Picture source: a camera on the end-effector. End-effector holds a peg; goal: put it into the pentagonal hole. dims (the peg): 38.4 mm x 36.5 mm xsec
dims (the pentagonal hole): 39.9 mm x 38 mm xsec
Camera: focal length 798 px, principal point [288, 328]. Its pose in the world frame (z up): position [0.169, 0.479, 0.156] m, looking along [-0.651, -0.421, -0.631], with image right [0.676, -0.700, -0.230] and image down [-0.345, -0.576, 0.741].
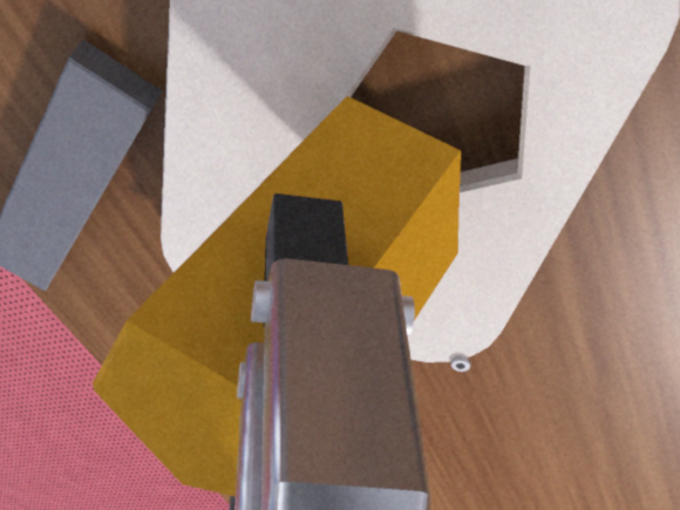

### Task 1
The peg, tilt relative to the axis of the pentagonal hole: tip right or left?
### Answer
right
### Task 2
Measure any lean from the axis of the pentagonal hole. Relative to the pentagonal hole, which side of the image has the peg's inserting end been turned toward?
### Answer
Right
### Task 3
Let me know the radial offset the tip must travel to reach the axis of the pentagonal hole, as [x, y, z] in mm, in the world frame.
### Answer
[10.5, -0.3, 0.0]
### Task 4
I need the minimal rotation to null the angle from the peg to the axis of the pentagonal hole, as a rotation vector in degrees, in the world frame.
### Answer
[13, 11, 0]
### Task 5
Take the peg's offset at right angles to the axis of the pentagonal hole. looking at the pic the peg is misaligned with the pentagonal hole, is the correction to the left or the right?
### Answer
to the right
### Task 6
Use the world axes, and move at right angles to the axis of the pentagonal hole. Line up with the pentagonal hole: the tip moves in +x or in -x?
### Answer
+x
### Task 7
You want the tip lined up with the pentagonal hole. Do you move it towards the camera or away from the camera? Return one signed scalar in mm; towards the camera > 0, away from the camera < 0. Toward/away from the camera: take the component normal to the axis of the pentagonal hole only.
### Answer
7.8
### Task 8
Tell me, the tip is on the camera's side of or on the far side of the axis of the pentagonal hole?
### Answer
far side
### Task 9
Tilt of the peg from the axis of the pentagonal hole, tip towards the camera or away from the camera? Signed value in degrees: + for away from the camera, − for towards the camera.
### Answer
0.6
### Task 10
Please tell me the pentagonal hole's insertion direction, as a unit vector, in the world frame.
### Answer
[0.00, 0.00, -1.00]
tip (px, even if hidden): [384, 185]
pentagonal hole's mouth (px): [433, 125]
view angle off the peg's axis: 42.3°
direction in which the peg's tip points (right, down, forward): [0.50, -0.64, 0.58]
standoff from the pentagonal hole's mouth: 12.0 mm
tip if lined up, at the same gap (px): [426, 161]
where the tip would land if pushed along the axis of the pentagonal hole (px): [393, 149]
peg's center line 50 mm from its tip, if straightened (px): [336, 379]
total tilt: 17.0°
